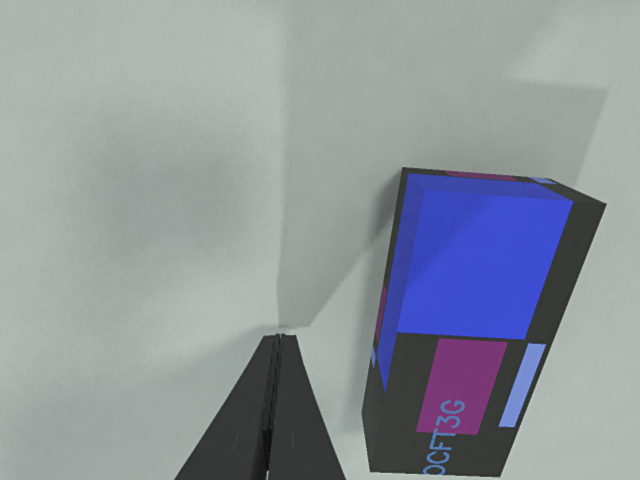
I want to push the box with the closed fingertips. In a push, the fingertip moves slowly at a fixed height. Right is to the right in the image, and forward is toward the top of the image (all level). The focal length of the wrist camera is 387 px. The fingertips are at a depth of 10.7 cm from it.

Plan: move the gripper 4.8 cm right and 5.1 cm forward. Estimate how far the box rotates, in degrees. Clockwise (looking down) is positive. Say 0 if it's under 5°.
23
